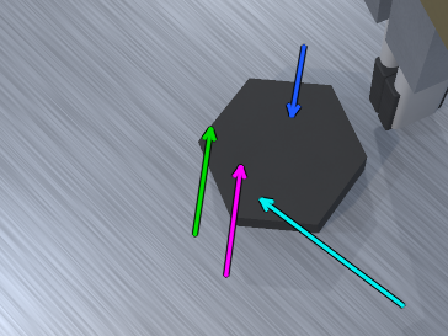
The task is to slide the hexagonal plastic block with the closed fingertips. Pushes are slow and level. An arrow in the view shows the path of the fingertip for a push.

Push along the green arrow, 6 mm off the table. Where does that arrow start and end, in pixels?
From (194, 234) to (210, 129)

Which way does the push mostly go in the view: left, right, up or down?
up

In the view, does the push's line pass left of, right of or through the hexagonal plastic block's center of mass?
Left of it

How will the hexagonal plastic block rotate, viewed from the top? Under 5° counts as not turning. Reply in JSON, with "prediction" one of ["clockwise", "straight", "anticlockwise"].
{"prediction": "clockwise"}
